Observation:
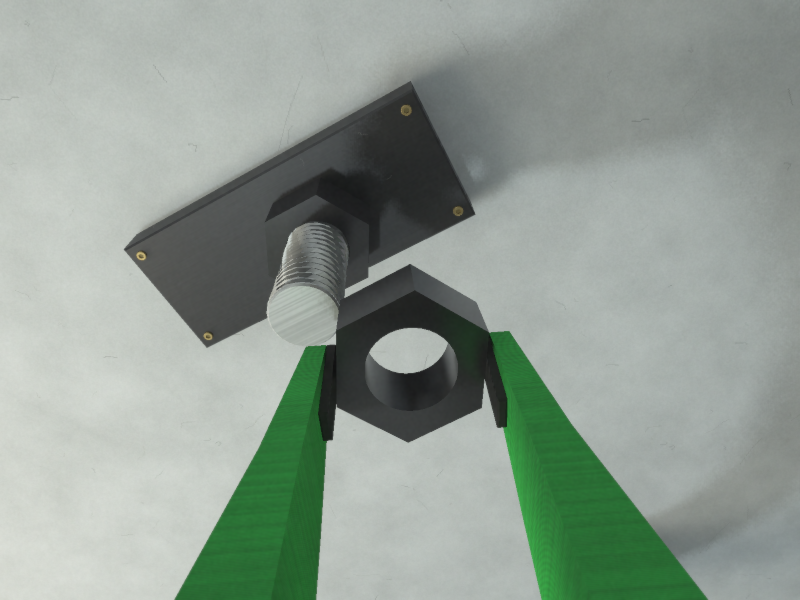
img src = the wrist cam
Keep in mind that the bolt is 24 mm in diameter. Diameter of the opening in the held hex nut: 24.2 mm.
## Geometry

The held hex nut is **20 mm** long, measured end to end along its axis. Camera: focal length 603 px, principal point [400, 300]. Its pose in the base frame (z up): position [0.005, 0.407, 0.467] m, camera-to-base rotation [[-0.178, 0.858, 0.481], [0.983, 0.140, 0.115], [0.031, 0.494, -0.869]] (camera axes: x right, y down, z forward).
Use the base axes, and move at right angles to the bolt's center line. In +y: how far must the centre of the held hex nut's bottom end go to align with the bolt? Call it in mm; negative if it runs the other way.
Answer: -30.5

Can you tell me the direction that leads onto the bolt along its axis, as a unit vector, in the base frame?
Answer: [0.00, 0.00, -1.00]

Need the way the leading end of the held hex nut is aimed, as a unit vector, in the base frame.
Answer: [0.13, 0.01, -0.99]

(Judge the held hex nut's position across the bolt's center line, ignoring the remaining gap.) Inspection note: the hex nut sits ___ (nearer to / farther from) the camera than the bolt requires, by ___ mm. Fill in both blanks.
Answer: Nearer to, 4.6 mm

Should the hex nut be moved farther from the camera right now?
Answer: Yes

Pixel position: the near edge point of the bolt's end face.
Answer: [304, 286]

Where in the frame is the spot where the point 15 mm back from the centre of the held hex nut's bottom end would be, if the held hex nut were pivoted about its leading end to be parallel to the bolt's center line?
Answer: [409, 367]

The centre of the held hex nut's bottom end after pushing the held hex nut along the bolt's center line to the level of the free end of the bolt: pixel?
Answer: [405, 310]

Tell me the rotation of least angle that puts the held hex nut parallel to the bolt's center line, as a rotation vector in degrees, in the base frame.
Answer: [-1, 7, 0]

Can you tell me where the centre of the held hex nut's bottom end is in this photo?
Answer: [407, 336]

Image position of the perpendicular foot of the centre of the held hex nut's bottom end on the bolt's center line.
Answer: [298, 343]

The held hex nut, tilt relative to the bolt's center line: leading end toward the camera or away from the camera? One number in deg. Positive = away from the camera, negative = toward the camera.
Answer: 8

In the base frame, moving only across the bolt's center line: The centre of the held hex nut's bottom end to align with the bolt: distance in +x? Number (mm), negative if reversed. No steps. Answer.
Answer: 7.3

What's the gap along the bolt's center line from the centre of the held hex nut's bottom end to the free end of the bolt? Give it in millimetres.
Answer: 14.7 mm

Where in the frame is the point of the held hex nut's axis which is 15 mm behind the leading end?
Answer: [410, 360]

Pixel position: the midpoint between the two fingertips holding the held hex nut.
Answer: [408, 351]
